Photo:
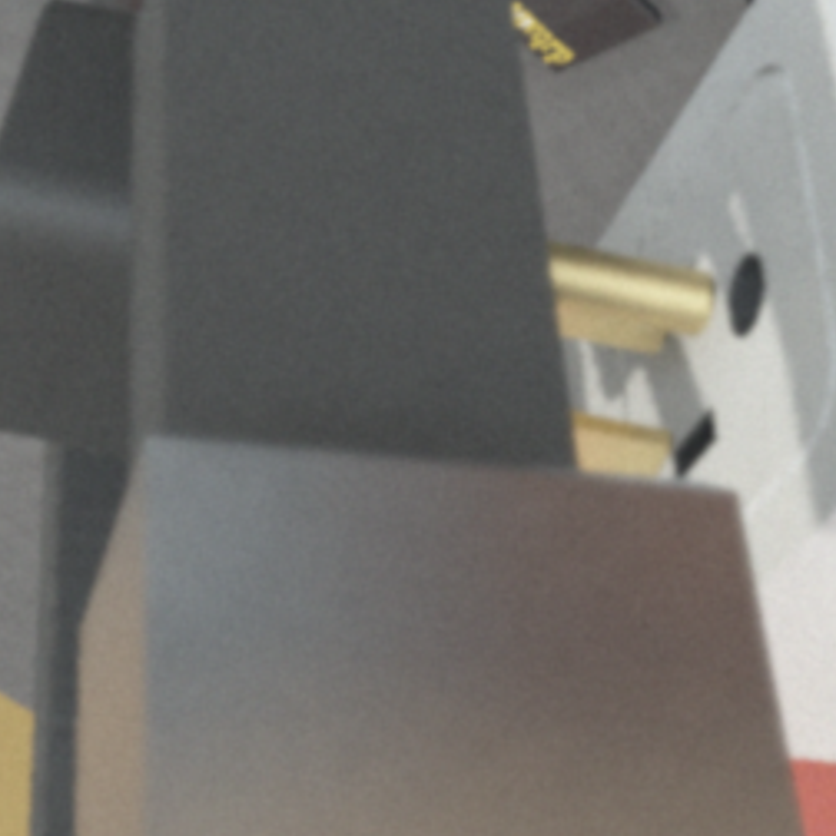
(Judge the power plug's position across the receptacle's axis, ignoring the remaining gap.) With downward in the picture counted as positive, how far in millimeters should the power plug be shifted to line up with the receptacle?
-1 mm

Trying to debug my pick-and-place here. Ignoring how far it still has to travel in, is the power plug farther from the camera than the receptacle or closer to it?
Closer

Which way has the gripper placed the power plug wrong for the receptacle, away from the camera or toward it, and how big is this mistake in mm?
Toward the camera, 1 mm.

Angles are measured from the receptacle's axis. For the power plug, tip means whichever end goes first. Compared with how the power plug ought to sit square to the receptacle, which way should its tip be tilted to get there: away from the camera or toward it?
Away from the camera

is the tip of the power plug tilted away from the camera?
no

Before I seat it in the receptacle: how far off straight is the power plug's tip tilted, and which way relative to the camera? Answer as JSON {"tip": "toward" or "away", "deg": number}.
{"tip": "toward", "deg": 11}

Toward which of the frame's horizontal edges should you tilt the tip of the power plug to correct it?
Toward the top edge

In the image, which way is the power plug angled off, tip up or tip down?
Tip down

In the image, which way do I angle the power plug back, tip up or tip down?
Tip up
